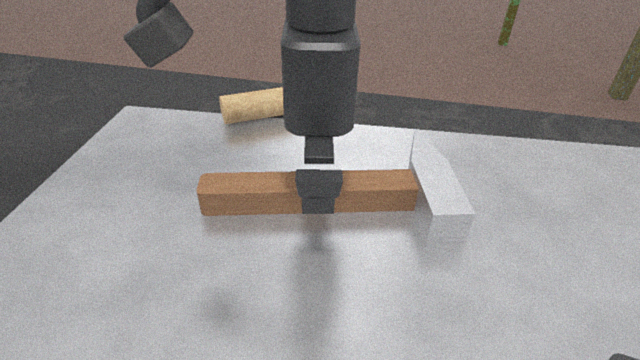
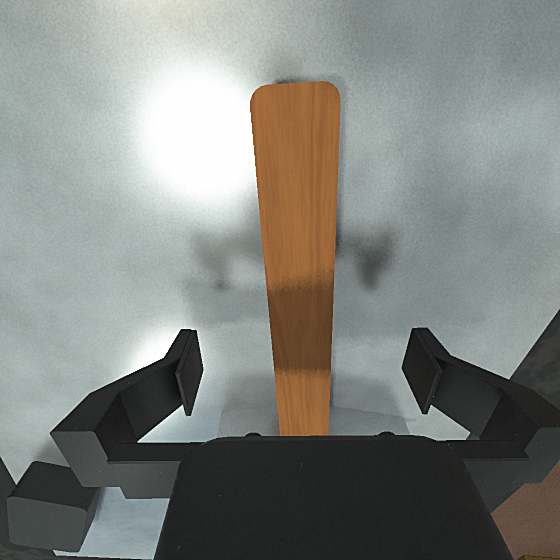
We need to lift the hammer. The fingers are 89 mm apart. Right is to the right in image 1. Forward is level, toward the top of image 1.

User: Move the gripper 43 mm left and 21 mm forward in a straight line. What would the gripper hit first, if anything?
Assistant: Nothing
